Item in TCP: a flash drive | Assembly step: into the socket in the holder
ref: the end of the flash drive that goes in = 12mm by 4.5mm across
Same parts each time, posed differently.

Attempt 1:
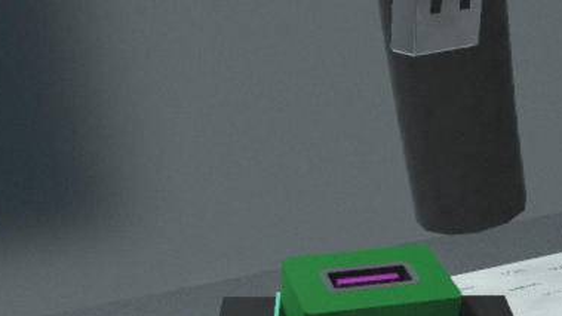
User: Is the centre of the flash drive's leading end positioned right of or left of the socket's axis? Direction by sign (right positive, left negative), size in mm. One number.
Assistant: 6
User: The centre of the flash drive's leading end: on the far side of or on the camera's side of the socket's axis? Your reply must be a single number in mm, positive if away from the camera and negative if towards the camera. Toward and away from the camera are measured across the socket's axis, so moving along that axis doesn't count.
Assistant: 2
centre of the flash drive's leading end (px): (435, 47)
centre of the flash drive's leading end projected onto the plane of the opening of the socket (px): (412, 274)
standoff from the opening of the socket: 34 mm

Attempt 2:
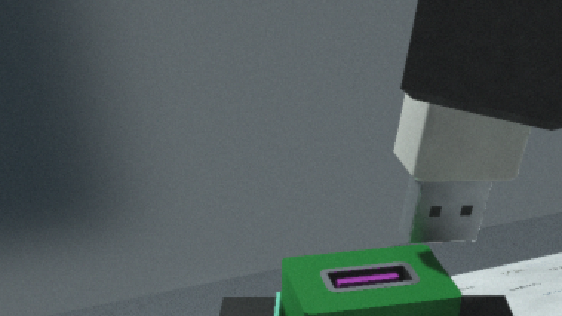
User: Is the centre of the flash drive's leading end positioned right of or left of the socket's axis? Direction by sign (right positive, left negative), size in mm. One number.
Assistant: 10
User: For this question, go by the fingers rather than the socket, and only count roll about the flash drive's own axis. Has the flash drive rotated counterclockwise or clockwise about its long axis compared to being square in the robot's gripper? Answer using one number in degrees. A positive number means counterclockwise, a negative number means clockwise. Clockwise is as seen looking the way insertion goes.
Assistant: 29
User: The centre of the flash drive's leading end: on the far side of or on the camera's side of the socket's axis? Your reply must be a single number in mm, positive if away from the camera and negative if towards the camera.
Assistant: 12
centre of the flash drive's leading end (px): (437, 235)
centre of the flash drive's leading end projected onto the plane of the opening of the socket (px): (436, 245)
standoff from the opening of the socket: 2 mm

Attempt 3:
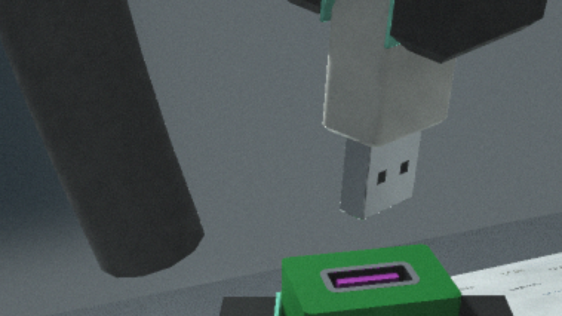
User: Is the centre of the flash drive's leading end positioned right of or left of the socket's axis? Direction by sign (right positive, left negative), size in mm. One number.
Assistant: 0
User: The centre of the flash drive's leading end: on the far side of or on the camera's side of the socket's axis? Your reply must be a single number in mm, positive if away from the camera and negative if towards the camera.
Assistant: 2
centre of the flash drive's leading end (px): (376, 203)
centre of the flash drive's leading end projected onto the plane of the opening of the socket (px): (371, 269)
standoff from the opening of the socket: 11 mm

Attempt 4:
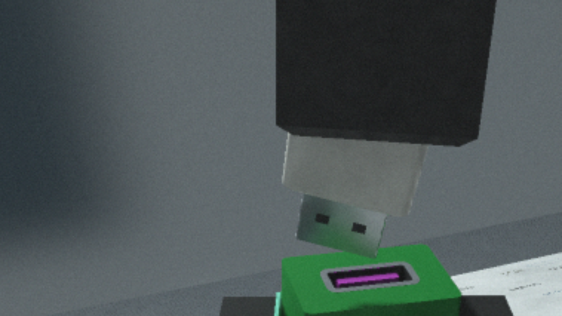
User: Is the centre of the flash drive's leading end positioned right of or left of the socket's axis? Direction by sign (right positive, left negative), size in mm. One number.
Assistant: -5
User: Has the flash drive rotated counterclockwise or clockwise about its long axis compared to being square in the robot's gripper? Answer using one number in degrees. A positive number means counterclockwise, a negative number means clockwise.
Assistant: -4
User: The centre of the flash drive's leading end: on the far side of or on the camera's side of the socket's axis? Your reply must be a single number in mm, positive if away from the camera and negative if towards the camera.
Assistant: -1
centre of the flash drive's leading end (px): (338, 238)
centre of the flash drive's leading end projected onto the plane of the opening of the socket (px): (336, 279)
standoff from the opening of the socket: 7 mm

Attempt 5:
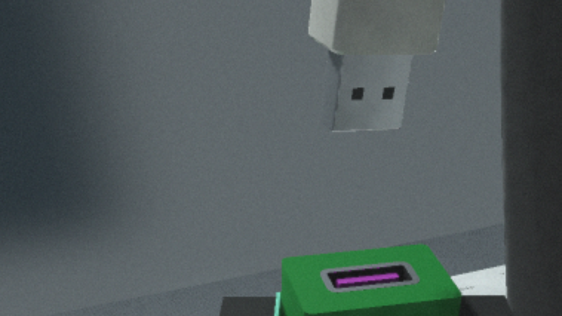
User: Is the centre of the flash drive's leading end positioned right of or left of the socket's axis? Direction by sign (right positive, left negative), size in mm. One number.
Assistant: -3
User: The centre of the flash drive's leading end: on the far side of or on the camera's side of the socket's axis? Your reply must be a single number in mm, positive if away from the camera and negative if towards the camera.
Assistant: 15
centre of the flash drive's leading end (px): (360, 125)
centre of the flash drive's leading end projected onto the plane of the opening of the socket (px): (354, 229)
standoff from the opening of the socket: 18 mm
